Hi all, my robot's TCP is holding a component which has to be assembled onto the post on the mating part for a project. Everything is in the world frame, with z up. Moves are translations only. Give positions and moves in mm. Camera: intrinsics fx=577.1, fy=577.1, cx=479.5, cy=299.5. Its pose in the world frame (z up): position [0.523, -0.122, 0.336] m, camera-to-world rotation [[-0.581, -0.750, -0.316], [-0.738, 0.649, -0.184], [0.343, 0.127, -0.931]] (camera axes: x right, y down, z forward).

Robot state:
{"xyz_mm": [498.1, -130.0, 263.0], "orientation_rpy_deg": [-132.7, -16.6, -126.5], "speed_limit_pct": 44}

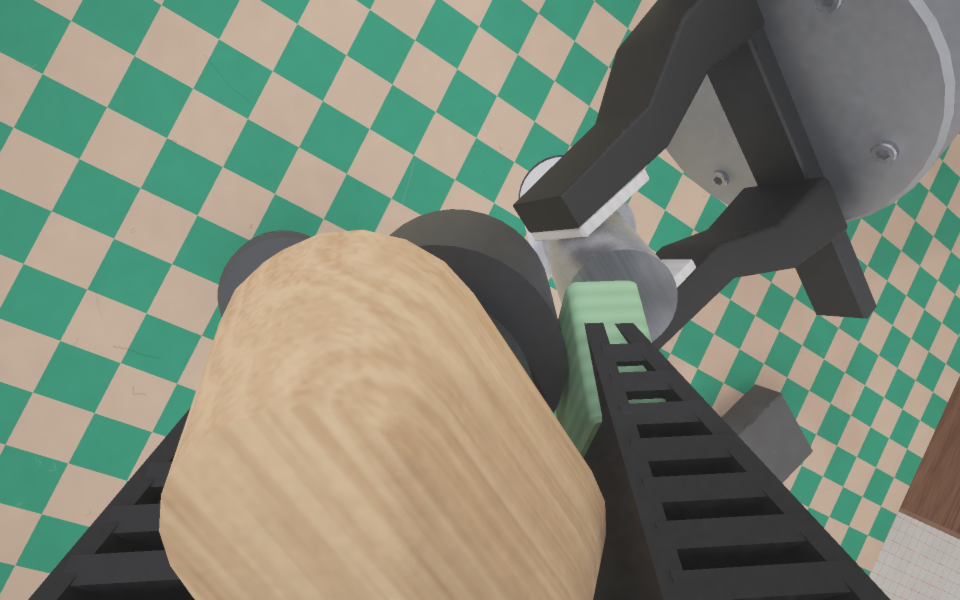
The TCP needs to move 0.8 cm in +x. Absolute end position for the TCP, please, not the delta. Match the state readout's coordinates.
[506.1, -130.0, 263.0]

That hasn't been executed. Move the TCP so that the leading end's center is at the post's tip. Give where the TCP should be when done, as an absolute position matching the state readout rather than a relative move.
[480.9, -150.5, 268.3]
